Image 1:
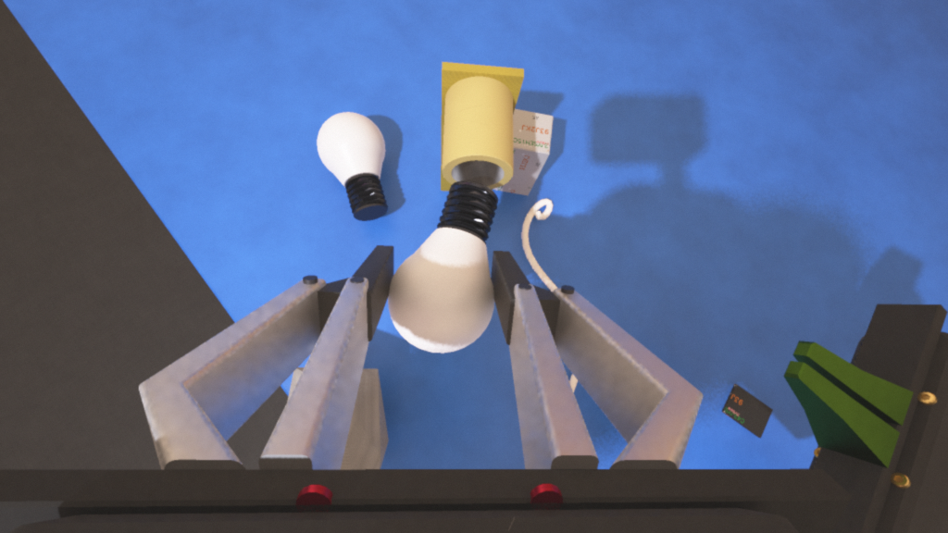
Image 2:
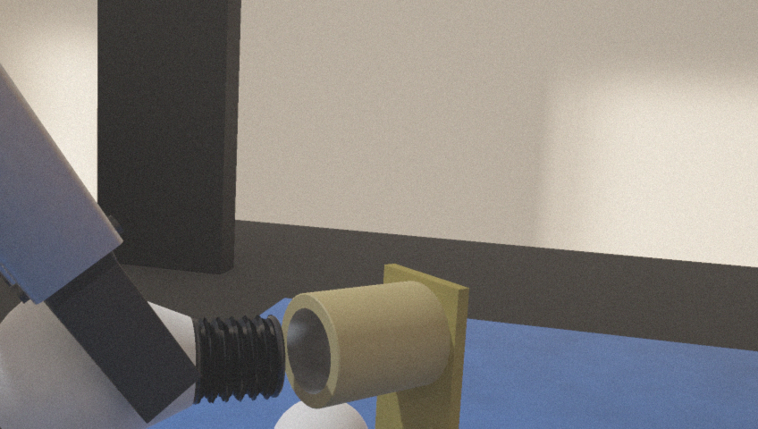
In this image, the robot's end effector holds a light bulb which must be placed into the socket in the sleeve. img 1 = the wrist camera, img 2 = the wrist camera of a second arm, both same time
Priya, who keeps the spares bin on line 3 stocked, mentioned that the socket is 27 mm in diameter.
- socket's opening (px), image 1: [477, 174]
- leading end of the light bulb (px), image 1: [474, 193]
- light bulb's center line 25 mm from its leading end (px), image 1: [460, 238]
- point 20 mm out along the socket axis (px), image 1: [476, 210]
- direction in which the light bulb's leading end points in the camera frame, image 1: [0.27, -0.92, 0.28]
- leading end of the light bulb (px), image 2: [275, 356]
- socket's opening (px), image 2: [307, 350]
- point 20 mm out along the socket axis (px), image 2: [250, 360]
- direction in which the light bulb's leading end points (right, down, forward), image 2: [0.93, 0.01, 0.37]
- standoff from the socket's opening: 1.06 cm
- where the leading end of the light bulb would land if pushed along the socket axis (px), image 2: [305, 351]
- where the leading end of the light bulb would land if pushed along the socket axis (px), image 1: [475, 174]
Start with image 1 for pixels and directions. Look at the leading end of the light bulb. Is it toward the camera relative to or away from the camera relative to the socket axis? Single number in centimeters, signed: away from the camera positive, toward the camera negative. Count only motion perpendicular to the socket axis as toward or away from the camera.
0.03
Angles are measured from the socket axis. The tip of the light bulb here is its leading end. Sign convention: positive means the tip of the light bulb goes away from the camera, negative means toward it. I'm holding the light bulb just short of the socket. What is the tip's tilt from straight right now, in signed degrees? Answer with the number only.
2
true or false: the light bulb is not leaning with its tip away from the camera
false
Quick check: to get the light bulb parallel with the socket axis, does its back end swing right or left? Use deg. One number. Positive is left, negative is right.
-15
